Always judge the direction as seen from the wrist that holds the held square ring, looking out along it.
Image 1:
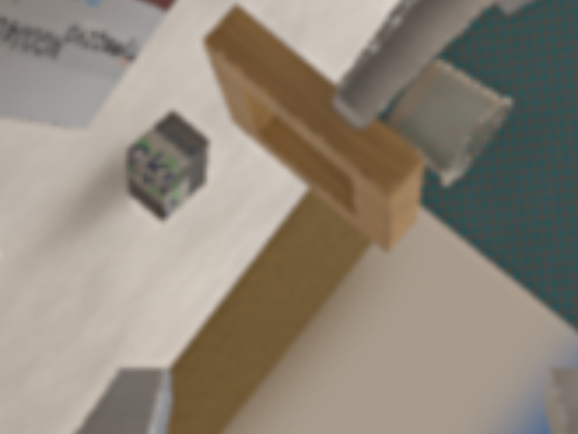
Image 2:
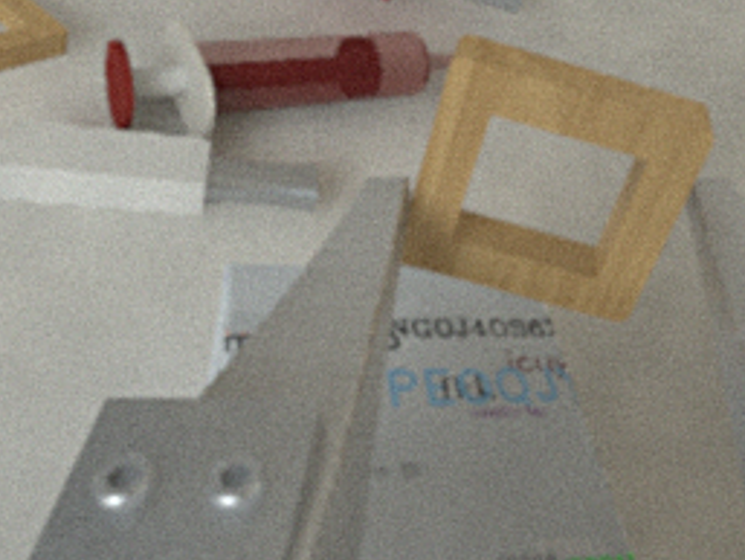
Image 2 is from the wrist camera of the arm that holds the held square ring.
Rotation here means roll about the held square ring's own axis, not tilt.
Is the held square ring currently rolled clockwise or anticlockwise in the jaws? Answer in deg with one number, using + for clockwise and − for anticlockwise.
17

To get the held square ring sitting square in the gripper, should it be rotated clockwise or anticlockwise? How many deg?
anticlockwise, 17°
